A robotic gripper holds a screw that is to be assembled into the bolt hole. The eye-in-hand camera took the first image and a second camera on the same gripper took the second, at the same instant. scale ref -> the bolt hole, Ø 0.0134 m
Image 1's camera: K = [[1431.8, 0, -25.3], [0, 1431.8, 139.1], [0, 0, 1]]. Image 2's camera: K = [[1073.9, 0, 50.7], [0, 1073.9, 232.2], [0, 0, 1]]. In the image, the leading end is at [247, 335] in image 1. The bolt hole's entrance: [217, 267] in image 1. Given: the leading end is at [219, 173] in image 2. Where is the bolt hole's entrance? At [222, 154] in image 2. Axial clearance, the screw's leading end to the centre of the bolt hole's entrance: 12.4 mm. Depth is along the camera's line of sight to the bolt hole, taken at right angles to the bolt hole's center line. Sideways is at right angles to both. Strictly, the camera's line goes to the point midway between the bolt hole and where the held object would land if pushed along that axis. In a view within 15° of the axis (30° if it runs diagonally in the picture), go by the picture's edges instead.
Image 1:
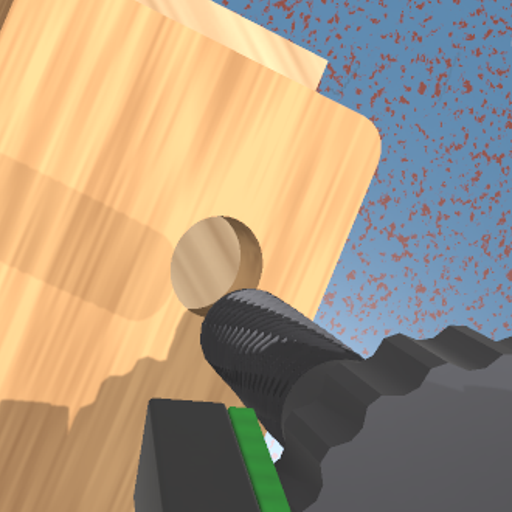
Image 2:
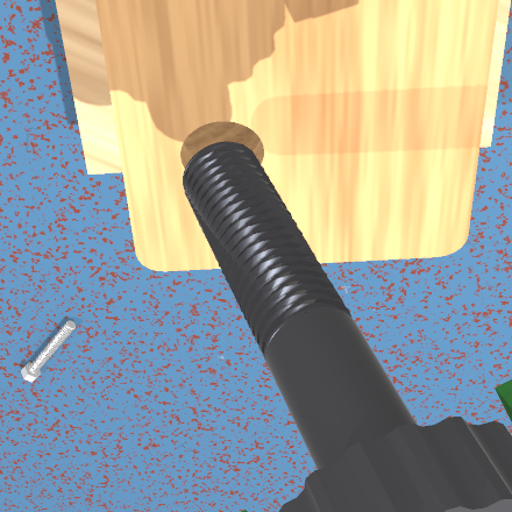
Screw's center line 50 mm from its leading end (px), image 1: [380, 454]
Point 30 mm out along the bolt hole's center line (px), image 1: [348, 315]
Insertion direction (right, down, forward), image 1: [-0.32, -0.09, 0.94]
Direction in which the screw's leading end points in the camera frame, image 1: [-0.04, -0.07, 1.00]
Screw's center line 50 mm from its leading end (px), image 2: [347, 410]
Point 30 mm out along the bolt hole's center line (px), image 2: [227, 288]
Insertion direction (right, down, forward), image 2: [0.09, -0.69, 0.72]
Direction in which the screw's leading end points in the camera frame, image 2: [-0.16, -0.58, 0.80]
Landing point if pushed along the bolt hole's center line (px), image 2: [217, 123]
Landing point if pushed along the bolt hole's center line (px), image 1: [199, 313]

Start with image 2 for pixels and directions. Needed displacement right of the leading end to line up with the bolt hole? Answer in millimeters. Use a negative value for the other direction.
+0.5

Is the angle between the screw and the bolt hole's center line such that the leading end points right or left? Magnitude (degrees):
Left, 15°

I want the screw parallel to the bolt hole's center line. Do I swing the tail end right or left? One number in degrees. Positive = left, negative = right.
+15

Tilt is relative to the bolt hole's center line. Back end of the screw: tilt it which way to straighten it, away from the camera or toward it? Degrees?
Away from the camera, 6°

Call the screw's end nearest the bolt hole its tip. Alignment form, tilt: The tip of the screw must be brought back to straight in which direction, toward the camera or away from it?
The tip must be brought back 6° toward the camera.

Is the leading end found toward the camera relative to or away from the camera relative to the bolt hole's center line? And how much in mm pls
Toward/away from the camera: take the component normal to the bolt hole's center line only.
Toward, 6.4 mm
